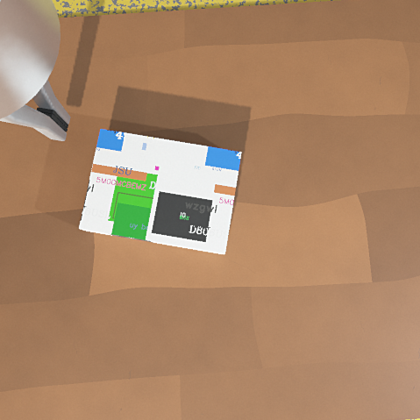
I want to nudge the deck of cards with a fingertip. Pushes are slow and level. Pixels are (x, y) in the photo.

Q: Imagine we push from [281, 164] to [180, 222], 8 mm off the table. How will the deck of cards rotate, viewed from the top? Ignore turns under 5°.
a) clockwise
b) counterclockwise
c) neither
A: a
